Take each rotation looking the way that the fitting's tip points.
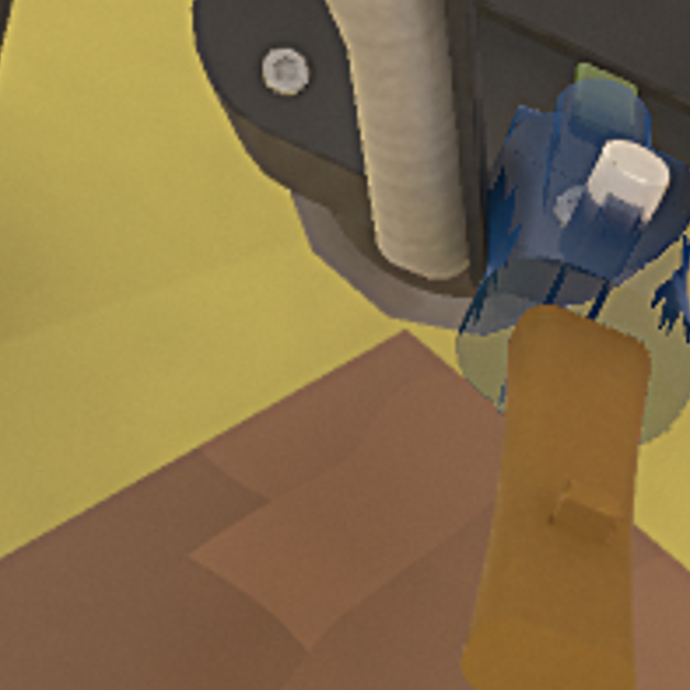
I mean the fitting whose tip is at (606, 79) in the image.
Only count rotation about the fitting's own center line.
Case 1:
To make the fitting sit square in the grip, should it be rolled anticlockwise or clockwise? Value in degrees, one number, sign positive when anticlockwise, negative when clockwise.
+25
